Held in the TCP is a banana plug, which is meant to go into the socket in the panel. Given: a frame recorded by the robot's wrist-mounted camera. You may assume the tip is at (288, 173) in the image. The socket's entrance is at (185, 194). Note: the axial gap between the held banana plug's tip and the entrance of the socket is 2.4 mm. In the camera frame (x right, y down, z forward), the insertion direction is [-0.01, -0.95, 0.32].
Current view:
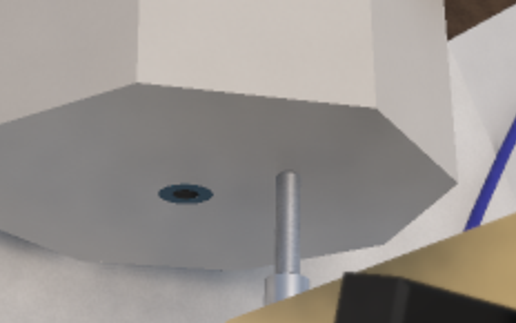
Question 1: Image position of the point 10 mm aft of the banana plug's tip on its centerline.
(287, 231)
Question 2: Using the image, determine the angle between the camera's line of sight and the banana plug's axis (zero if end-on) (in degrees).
67
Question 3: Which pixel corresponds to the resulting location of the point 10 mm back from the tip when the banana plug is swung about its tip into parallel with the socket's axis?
(289, 232)
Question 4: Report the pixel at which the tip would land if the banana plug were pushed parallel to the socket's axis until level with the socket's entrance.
(288, 160)
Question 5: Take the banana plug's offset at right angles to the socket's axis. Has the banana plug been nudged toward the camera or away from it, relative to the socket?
Toward it
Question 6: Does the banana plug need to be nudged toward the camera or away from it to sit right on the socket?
Away from it
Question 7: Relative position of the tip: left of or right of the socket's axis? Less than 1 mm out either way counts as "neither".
Right
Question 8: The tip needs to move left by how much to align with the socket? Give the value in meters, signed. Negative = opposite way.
0.017
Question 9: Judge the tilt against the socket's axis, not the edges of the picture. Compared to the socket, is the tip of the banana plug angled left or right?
Right.
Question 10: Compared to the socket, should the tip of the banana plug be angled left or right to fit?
Left.
